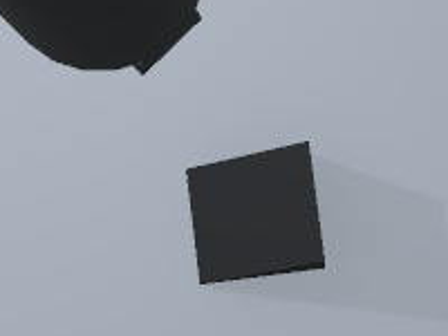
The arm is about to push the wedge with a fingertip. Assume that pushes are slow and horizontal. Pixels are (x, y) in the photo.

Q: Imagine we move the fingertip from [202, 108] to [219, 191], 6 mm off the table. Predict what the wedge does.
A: It slides, and turns counterclockwise by about 15° (seen from above).

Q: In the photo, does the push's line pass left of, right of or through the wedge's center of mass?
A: Left of it

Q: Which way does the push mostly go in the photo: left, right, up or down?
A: down
